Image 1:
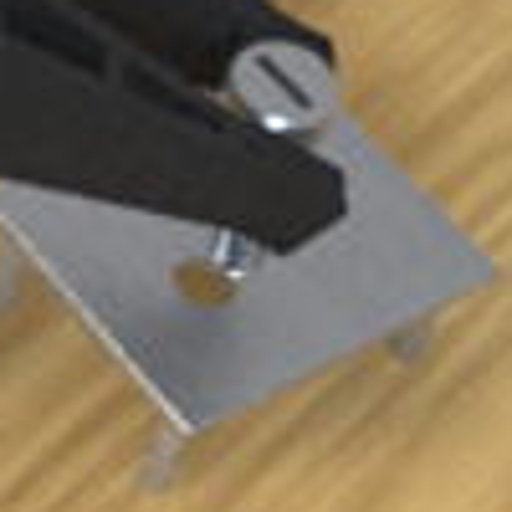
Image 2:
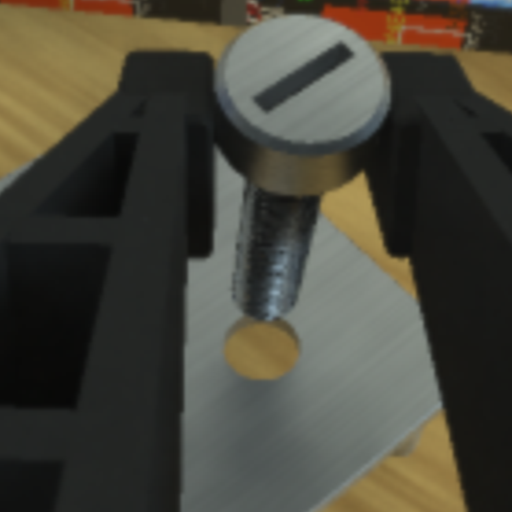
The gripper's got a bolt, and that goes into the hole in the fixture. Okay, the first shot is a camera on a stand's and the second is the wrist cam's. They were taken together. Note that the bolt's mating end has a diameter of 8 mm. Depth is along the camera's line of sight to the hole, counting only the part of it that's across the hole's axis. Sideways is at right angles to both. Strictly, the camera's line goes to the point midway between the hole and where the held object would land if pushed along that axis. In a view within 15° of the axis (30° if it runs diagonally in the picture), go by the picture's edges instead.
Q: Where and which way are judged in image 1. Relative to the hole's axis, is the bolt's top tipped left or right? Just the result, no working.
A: left
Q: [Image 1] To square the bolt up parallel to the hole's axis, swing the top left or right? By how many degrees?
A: 5 degrees right
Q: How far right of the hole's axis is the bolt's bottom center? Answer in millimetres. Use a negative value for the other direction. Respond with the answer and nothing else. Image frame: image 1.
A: 3
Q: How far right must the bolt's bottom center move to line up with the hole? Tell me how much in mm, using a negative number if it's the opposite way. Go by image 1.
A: -3
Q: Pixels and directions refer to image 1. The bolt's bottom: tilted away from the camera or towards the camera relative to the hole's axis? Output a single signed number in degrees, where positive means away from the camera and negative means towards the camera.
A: 4
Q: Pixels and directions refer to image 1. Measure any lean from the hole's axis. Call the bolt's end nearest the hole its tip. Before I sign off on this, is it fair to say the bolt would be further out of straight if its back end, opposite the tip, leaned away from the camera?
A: No
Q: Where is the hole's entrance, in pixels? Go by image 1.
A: [205, 280]
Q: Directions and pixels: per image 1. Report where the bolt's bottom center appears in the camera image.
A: [237, 254]
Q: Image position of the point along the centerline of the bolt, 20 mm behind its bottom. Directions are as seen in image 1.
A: [258, 174]
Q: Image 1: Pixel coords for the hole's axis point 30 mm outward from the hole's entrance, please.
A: [256, 157]
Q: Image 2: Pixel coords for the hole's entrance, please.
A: [261, 345]
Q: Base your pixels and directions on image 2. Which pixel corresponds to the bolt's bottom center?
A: [264, 292]
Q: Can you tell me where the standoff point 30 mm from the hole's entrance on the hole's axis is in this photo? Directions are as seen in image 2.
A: [270, 200]
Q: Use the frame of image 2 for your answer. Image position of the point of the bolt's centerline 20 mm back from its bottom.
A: [280, 207]
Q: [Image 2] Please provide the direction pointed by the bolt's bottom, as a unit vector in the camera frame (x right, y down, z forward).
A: [-0.11, 0.62, 0.78]
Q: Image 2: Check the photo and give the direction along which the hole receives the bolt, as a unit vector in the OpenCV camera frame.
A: [-0.06, 0.70, 0.72]
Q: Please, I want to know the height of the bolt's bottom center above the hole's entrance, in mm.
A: 8
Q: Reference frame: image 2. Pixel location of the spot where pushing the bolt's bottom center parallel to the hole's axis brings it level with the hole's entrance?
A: [262, 325]
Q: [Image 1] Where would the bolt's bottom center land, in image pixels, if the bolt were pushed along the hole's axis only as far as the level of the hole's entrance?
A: [224, 285]
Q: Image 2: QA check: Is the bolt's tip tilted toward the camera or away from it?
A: The tip is tilted 6° away from the camera.
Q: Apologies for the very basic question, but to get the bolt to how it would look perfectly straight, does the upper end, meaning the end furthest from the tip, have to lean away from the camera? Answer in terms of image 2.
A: Yes
